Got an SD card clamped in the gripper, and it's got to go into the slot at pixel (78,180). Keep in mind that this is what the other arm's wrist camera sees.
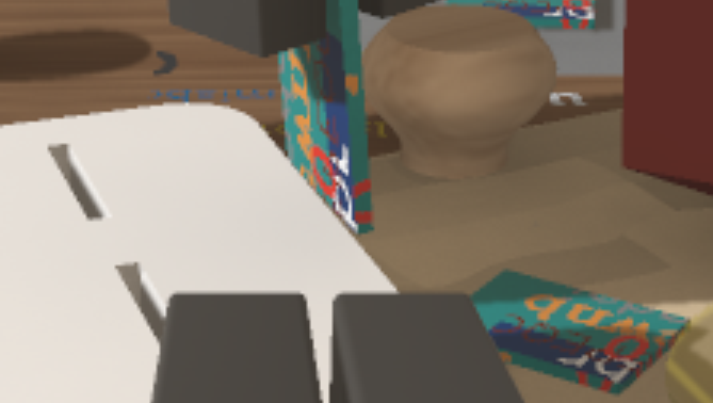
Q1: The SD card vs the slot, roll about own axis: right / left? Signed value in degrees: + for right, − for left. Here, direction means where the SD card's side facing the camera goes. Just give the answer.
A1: 2
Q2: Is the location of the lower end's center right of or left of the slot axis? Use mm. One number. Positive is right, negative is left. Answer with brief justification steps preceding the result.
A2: Lower end at x=329, y=194, slot at x=78, y=180
Gap along the axis ≈ 2.9 mm
Pushed straight in, it lands at x=328, y=216
Its miss has a component of 249.6 px right
Scale that way ≈ 7.97 px/mm
Offset = 249.6 / 7.97 = 31.3 mm
=> 31.3
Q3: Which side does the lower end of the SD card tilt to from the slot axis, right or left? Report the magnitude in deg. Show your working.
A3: Lower end at x=329, y=194
10 mm back along its center line: x=322, y=118
If it were straight, that would be at x=329, y=117
The difference has a component of 6.9 px left
At about 8.4 px/mm, that's 6.9 / 8.4 = 0.8 mm
Its top leans asin(0.8 / 10) = 5° that way, so its lower end points right
=> right, 5°
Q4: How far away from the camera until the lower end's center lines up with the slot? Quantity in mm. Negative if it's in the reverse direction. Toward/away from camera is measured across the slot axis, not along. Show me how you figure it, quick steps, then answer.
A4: Lower end at x=329, y=194, slot at x=78, y=180
Gap along the axis ≈ 2.9 mm
Pushed straight in, it lands at x=328, y=216
Its miss has a component of 43.7 px closer to the camera
Scale that way ≈ 3.25 px/mm
Offset = 43.7 / 3.25 = 13.4 mm
=> 13.4
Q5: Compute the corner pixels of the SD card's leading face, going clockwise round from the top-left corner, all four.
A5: x=287, y=160, x=303, y=156, x=373, y=232, x=356, y=236
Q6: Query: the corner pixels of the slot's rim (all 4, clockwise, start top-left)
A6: x=46, y=146, x=68, y=143, x=112, y=216, x=88, y=220
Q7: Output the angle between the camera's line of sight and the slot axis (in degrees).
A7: 67°
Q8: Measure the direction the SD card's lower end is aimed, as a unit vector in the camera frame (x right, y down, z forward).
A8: [0.11, 0.85, 0.52]
